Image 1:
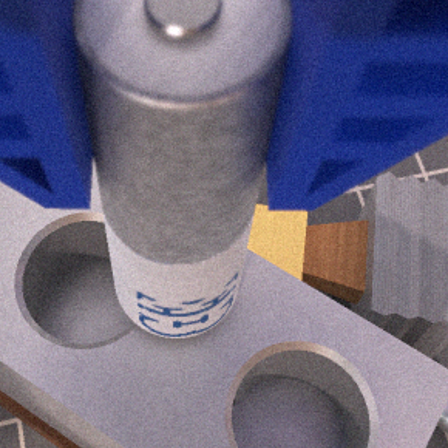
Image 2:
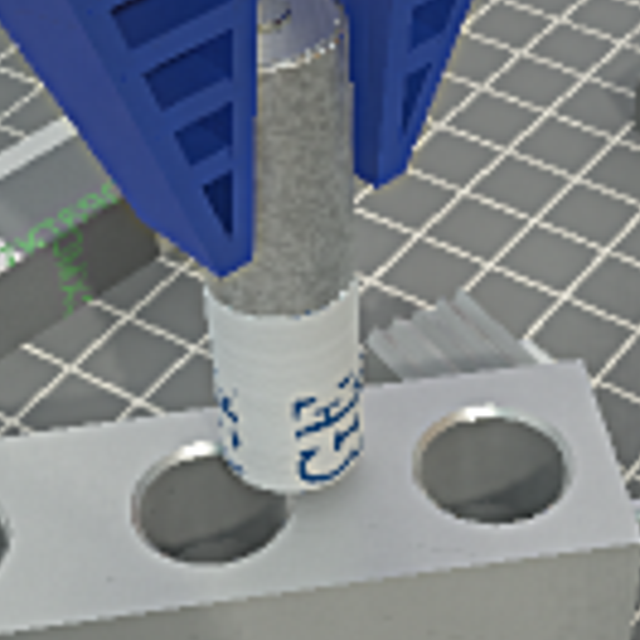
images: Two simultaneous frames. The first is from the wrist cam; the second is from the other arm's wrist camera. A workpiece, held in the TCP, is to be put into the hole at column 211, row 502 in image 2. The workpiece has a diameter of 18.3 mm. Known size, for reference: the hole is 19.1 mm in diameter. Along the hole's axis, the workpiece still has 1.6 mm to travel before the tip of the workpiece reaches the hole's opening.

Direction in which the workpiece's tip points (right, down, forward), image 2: [0.01, 0.61, 0.80]
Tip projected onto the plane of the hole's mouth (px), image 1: (176, 280)
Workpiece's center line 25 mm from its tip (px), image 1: (178, 207)
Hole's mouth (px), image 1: (86, 277)
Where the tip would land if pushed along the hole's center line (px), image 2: (293, 450)
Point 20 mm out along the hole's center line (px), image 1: (73, 225)
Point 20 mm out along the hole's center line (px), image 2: (197, 390)
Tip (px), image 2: (293, 442)
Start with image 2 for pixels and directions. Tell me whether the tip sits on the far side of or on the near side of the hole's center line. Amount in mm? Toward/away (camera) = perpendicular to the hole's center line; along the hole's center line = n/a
7 mm to the far side
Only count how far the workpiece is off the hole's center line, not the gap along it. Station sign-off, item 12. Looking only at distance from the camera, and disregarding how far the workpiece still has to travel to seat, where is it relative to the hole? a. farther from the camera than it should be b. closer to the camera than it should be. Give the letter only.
a
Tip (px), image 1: (176, 277)
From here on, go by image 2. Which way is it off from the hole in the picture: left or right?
Right
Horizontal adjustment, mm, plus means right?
-11 mm
